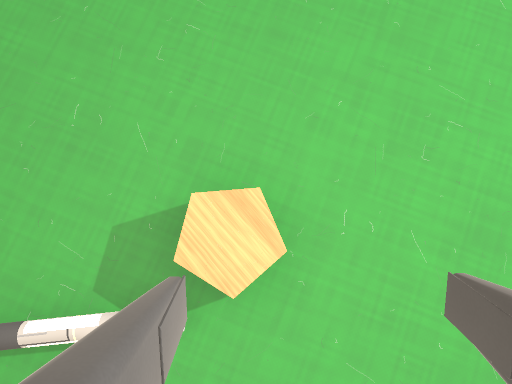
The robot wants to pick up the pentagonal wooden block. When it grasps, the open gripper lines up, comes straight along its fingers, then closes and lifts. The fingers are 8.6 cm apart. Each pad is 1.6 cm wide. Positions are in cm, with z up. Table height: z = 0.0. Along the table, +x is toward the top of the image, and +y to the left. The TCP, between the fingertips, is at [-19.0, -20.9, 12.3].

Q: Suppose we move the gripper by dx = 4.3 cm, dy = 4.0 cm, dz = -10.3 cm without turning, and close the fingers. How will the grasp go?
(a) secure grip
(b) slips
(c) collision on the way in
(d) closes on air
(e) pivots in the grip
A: a

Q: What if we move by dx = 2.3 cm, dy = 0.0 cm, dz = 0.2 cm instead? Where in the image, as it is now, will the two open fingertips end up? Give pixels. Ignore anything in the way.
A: [187, 228] and [442, 225]

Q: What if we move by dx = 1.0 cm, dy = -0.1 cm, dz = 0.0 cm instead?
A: [191, 266] and [447, 263]

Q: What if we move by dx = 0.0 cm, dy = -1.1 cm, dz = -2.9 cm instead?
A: [225, 288] and [433, 286]

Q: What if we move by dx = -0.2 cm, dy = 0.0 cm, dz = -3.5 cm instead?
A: [202, 291] and [402, 288]
